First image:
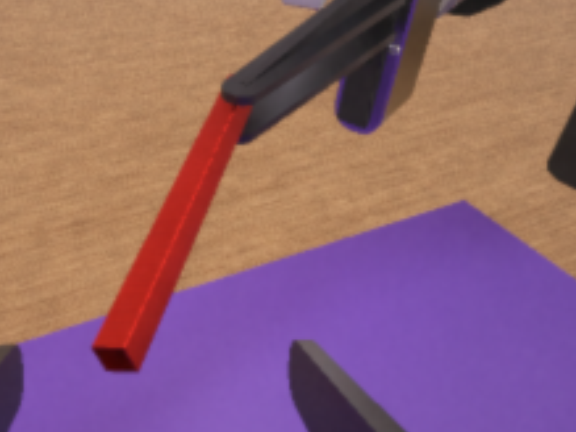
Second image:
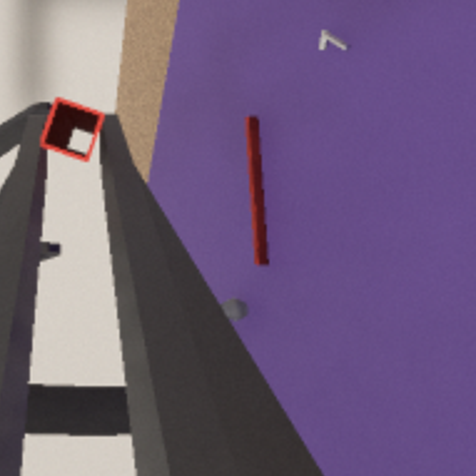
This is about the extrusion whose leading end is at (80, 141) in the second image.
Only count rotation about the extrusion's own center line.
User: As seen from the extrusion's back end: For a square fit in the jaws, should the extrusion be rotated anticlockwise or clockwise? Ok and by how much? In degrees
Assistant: 20 degrees anticlockwise
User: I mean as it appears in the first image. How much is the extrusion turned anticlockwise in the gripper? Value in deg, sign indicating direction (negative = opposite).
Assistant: 20
